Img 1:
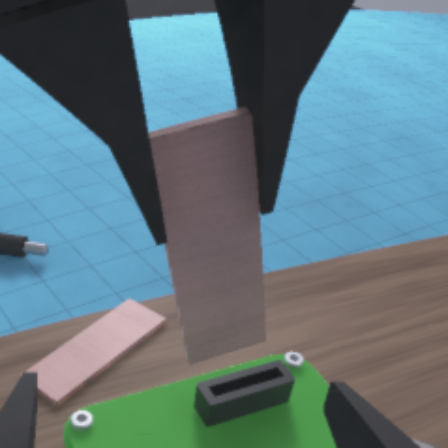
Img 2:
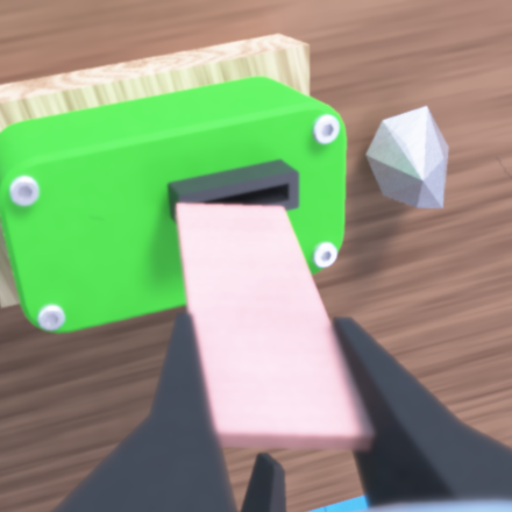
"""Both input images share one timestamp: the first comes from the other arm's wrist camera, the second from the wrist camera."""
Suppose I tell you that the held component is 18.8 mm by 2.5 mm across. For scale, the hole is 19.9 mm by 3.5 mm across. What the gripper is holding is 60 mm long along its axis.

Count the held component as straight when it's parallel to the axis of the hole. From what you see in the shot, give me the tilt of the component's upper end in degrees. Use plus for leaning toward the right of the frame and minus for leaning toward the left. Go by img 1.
-9.5°

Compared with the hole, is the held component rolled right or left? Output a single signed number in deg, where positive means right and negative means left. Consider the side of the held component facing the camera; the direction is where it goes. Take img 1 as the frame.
-8.8

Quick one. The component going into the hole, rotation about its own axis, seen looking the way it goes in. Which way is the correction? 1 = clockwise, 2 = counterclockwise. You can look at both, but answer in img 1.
2

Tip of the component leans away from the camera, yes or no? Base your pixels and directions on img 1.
Yes
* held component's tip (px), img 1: (226, 349)
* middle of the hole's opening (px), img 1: (247, 381)
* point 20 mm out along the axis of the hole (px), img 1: (260, 317)
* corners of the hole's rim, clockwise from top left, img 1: (207, 386), (277, 366), (284, 376), (214, 396)
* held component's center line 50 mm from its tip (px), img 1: (203, 170)
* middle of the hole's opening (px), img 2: (240, 202)
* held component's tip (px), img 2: (229, 211)
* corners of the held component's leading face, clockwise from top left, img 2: (176, 203), (283, 206), (280, 219), (175, 216)
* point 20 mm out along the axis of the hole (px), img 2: (283, 241)
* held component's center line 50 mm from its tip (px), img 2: (274, 385)
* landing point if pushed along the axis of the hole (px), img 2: (211, 193)
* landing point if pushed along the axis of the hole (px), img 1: (221, 379)
